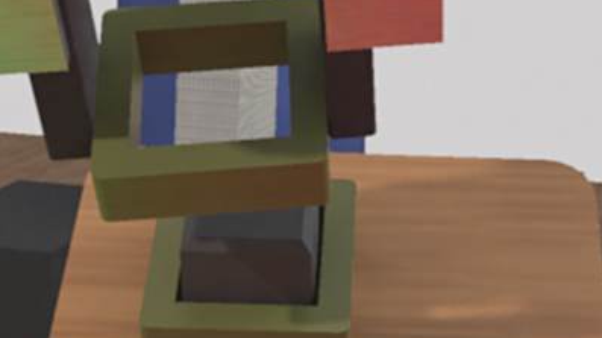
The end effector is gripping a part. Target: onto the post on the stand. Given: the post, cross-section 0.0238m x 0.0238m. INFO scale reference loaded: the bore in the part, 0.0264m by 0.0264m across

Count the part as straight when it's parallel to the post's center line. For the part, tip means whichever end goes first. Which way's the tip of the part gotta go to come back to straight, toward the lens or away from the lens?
Toward

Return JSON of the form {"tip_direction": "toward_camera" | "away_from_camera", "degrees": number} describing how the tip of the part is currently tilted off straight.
{"tip_direction": "away_from_camera", "degrees": 5}

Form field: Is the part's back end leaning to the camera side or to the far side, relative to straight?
The back end leans 5° to the camera side.

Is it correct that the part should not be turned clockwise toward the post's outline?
No

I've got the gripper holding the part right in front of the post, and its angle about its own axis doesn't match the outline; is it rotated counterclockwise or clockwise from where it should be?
It's rotated 5° counterclockwise from where it should be.

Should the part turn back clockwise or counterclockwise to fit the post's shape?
clockwise

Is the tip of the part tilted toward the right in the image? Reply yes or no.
yes

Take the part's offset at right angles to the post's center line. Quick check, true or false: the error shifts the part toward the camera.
True

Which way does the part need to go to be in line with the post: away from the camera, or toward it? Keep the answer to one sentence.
It needs to go away from the camera.

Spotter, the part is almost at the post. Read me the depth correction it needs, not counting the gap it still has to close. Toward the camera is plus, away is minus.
-5.1 mm

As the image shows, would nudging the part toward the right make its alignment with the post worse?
No

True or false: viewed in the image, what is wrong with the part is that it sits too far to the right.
False

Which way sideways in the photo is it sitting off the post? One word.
left
